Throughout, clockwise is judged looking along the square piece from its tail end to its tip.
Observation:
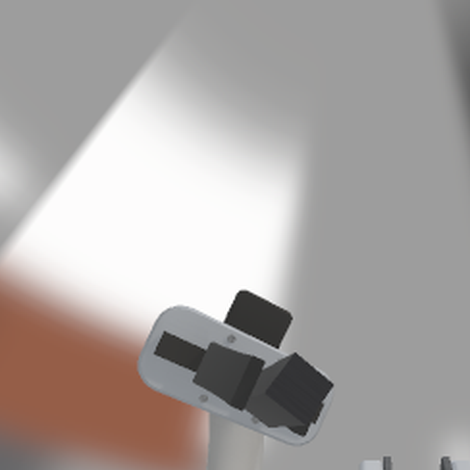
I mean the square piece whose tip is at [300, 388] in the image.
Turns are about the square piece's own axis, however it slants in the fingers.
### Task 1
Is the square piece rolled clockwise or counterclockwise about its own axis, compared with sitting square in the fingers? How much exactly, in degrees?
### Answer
counterclockwise, 14°
